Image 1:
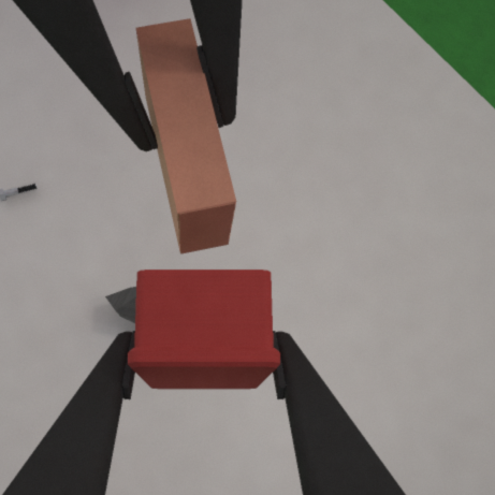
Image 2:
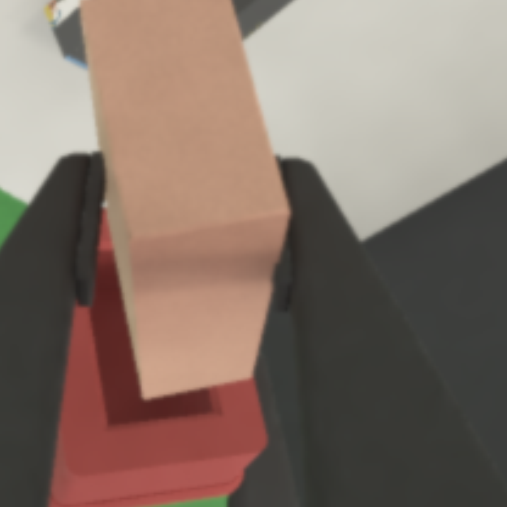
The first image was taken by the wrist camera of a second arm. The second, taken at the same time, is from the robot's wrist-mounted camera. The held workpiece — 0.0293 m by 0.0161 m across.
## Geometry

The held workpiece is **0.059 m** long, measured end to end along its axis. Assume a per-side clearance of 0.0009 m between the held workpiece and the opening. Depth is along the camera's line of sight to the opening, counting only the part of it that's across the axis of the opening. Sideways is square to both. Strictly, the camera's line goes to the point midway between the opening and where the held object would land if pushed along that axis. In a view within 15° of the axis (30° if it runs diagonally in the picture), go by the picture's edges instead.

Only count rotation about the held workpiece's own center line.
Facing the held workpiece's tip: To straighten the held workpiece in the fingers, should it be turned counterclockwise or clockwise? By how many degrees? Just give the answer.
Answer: counterclockwise, 13°
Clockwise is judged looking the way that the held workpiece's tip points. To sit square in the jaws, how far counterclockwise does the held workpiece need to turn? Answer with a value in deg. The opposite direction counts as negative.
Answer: -13
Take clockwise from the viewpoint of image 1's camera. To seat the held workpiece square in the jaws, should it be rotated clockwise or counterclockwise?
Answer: counterclockwise
